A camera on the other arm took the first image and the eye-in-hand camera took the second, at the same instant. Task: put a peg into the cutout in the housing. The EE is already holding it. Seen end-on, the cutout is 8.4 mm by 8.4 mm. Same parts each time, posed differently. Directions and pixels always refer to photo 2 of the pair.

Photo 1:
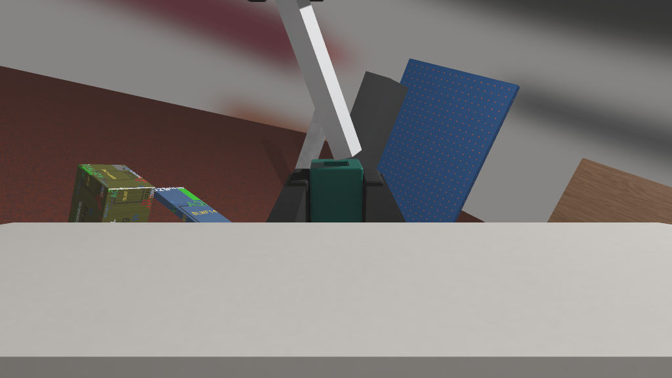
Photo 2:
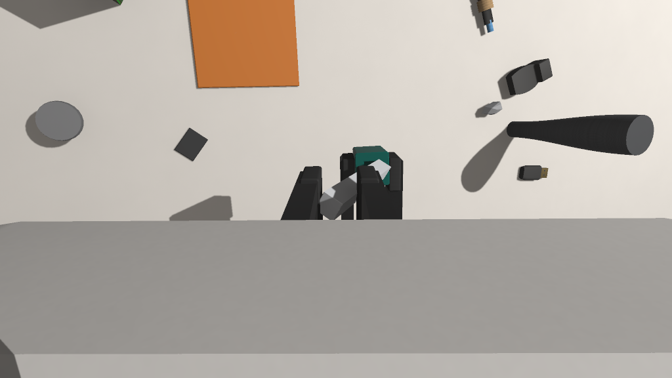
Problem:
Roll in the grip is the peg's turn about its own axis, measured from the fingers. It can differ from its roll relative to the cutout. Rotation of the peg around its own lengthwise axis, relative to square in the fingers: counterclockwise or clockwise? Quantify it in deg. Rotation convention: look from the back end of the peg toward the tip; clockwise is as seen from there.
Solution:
Clockwise, 30 deg
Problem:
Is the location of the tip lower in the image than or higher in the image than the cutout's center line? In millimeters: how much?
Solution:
Higher, 0.7 mm
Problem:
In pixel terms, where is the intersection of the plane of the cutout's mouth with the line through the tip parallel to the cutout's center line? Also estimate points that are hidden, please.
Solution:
(380, 168)

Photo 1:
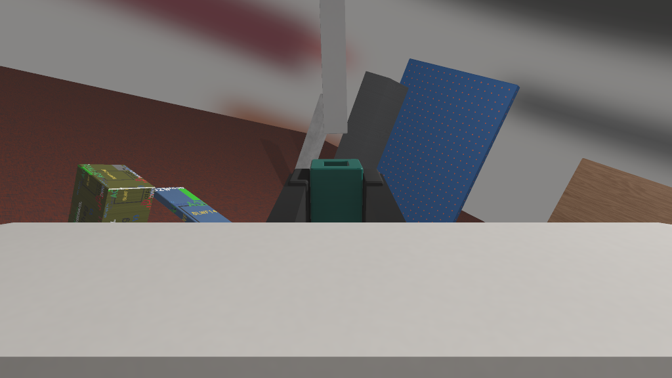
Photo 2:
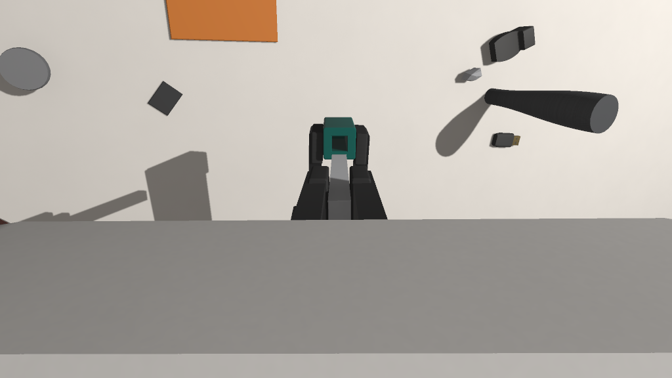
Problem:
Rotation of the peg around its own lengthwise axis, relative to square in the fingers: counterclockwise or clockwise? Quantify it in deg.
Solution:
0 deg
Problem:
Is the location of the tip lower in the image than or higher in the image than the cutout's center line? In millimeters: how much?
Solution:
Lower, 6.5 mm
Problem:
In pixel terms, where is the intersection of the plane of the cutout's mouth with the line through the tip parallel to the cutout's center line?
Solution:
(338, 155)

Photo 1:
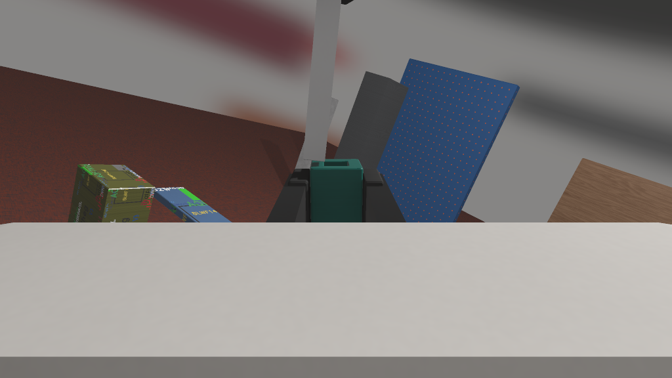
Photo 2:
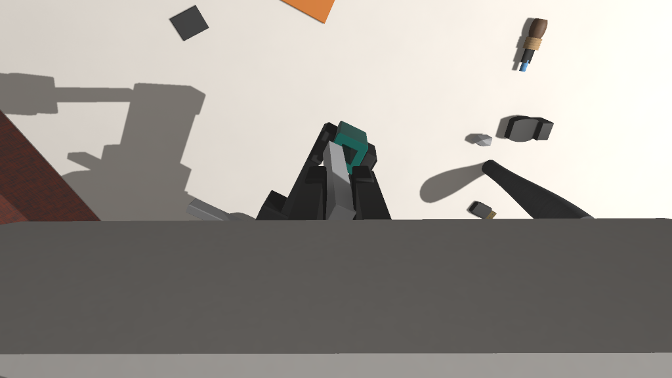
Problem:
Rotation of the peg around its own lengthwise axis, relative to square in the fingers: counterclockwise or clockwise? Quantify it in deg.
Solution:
Clockwise, 27 deg
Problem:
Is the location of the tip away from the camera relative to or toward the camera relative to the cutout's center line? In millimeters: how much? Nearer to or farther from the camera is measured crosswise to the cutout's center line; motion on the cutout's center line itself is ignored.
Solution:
Toward, 1.8 mm
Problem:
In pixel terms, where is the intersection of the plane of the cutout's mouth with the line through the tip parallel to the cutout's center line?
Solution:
(332, 149)

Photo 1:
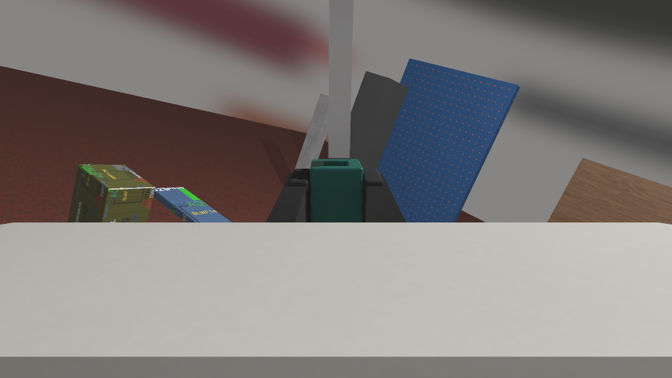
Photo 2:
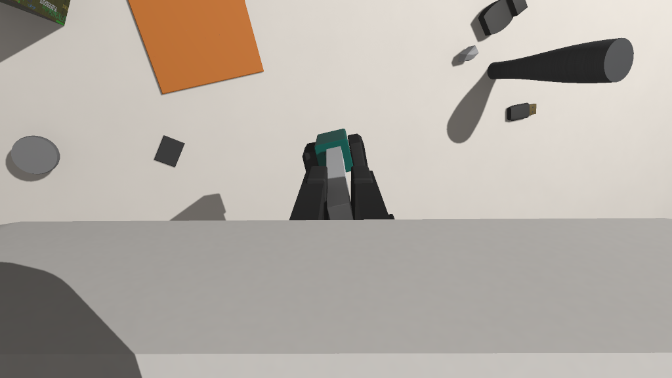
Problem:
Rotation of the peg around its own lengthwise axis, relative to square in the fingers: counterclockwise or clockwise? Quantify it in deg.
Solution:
Counterclockwise, 12 deg
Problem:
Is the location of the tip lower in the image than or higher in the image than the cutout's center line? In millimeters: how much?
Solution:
Higher, 2.8 mm
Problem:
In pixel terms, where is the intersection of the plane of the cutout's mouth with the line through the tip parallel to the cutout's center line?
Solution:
(335, 153)
